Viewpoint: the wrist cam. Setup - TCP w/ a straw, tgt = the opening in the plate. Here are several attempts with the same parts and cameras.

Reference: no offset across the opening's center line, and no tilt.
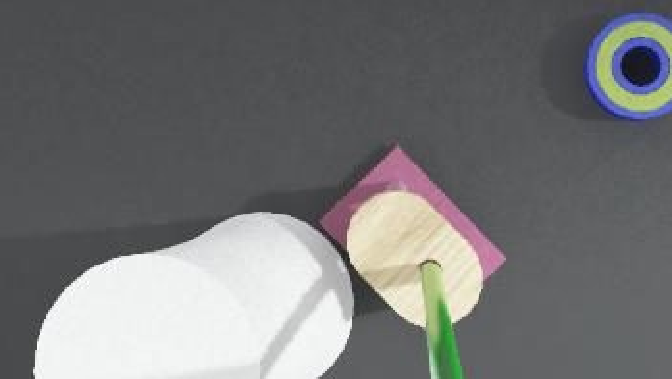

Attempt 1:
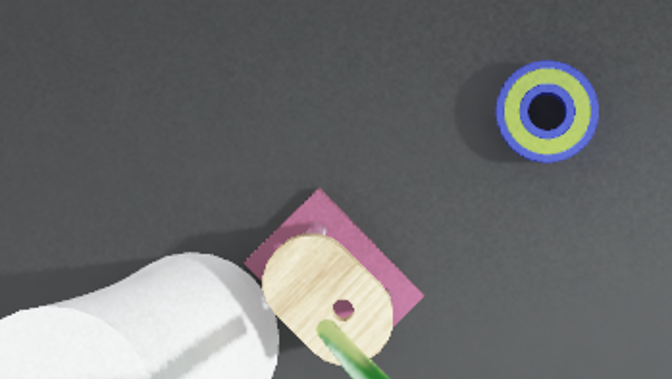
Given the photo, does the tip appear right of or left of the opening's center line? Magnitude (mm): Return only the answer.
3.1 mm left

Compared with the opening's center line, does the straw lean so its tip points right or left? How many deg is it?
10.4° left

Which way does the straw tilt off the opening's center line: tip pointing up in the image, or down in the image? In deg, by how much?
5.2° down
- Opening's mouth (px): (342, 310)

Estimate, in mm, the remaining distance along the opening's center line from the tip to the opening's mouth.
Unclear when looking along the axis: about 0 to 30 mm. A look from the side would settle it.

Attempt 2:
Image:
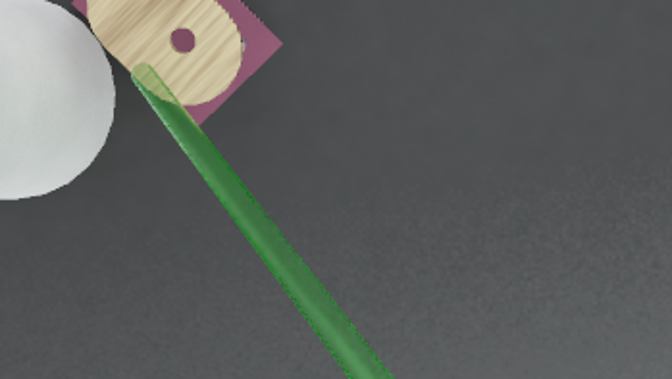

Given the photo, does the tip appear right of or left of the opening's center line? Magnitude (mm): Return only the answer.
8.6 mm left

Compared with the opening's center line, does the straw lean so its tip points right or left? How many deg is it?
22.7° left

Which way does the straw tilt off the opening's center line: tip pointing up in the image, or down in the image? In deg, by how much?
18.3° up
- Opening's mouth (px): (182, 40)

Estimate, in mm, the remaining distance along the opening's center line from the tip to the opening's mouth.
Unclear when looking along the axis: about 0 to 12 mm. A look from the side would settle it.

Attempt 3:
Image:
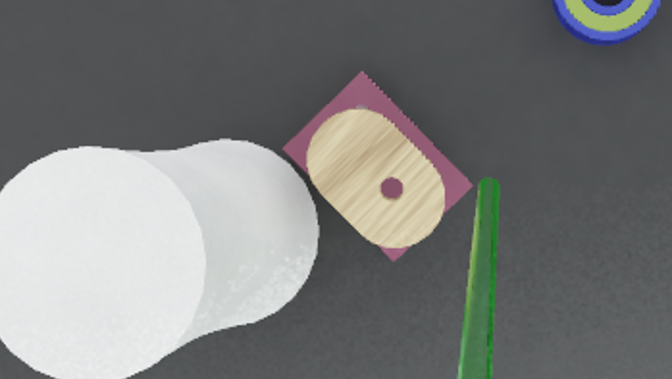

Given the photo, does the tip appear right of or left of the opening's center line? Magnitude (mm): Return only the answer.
24.0 mm right

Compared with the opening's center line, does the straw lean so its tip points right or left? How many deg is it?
5.7° right

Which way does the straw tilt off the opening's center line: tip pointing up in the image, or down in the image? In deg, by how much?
9.2° up
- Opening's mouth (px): (391, 189)

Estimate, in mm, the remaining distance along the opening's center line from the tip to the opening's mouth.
Unclear when looking along the axis: about 0 to 12 mm. A look from the side would settle it.
